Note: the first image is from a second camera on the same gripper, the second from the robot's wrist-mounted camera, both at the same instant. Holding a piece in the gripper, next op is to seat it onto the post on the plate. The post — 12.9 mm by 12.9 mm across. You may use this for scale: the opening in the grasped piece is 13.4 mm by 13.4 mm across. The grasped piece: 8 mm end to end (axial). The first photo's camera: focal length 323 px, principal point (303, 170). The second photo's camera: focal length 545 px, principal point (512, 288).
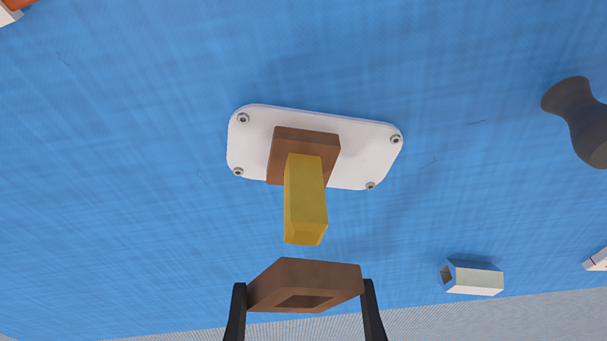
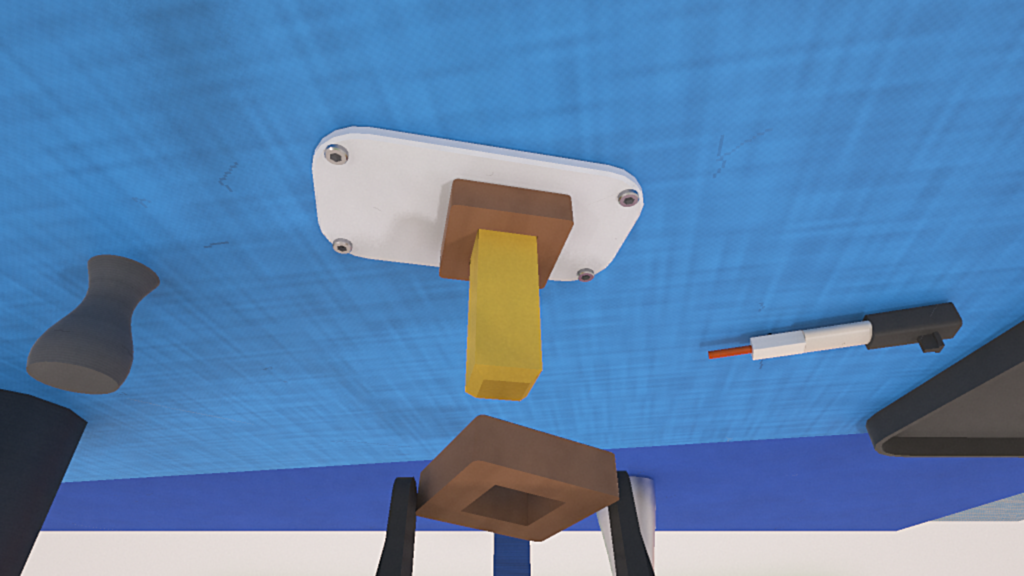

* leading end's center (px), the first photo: (301, 275)
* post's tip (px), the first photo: (305, 238)
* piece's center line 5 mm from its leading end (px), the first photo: (302, 292)
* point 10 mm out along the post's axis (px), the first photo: (307, 265)
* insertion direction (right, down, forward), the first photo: [-0.04, -0.72, 0.69]
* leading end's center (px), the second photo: (513, 463)
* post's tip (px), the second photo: (502, 390)
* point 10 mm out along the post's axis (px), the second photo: (502, 441)
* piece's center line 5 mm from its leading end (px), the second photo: (512, 490)
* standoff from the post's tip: 13.6 mm
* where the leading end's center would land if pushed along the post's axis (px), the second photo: (512, 392)
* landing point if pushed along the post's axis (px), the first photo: (299, 237)

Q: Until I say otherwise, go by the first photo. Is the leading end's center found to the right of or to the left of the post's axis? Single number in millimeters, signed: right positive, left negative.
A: -2.0

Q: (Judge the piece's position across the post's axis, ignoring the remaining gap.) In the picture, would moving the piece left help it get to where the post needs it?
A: No

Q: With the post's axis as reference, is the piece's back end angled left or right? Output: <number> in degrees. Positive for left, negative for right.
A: -2.3

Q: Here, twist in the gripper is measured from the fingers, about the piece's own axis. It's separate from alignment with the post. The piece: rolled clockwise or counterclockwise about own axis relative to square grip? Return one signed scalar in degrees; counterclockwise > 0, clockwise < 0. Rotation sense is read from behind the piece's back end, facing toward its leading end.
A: -28.8

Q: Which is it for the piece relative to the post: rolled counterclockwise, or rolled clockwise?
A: clockwise

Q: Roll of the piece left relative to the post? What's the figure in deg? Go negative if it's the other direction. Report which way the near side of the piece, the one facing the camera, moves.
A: -15.9

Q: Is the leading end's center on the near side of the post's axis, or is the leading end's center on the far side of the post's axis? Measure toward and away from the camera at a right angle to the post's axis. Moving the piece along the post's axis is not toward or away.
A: near side

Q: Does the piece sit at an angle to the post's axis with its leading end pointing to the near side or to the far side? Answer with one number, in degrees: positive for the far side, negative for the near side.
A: -8.4

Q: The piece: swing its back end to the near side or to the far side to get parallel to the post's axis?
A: near side

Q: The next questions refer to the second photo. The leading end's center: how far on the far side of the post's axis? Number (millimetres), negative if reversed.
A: 1.1

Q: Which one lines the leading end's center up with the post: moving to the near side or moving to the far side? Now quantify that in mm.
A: near side, 1.1 mm
